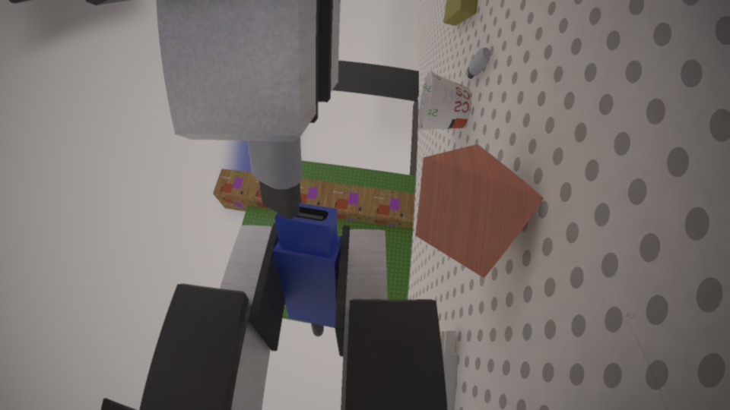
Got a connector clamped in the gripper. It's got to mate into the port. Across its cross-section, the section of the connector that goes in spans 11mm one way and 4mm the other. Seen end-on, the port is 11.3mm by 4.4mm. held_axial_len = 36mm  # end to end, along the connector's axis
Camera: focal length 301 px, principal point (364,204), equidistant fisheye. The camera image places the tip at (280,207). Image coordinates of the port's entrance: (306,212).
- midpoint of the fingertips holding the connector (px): (270,109)
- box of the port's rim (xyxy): [282, 204, 329, 221]
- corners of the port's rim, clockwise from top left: (288,204), (329,211), (325,221), (282,214)
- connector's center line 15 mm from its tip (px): (274,153)
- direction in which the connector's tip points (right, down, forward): [-0.07, 0.80, 0.60]
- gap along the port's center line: 2.5 mm
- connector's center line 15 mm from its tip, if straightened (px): (273,153)
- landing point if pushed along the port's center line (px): (281,215)
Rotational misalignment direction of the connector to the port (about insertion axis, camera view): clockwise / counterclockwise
clockwise
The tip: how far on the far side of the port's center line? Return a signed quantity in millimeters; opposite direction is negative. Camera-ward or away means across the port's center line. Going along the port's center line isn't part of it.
-0.1
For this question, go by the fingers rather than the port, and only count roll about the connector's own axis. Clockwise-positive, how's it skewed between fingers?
+30°
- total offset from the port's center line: 6.2 mm
